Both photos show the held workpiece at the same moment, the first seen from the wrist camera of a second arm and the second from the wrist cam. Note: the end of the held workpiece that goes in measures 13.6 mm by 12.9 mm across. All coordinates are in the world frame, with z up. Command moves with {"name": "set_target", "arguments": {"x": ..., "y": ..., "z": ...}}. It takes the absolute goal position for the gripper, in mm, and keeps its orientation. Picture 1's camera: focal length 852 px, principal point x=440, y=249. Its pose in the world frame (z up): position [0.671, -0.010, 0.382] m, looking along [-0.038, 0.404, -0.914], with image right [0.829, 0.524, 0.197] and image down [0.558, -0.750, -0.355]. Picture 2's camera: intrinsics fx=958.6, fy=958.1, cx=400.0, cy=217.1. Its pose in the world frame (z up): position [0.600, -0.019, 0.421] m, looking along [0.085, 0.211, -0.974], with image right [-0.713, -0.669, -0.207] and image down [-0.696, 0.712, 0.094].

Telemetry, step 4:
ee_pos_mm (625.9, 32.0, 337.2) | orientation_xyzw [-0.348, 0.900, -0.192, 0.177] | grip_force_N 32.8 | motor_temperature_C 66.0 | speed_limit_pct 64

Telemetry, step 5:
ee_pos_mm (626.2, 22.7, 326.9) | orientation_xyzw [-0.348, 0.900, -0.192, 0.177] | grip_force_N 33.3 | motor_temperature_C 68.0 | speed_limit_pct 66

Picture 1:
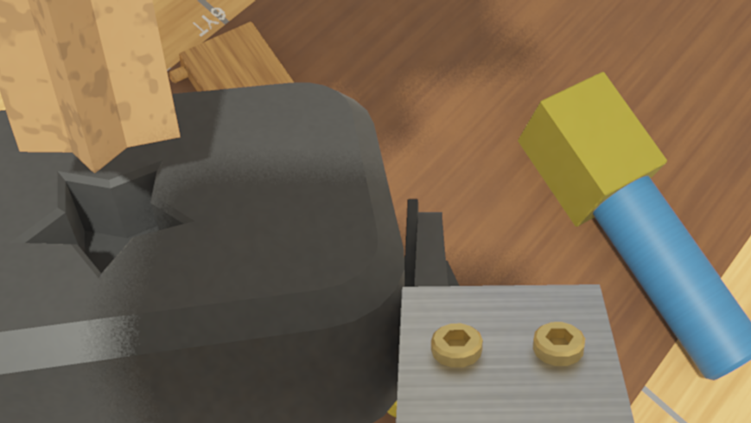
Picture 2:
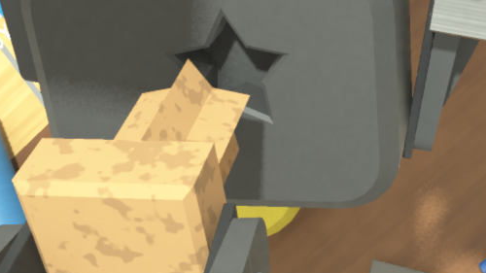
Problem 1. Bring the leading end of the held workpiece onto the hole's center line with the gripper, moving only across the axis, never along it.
{"name": "set_target", "arguments": {"x": 625.7, "y": 20.5, "z": 327.3}}
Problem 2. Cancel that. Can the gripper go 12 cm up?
{"name": "set_target", "arguments": {"x": 626.2, "y": 22.7, "z": 446.9}}
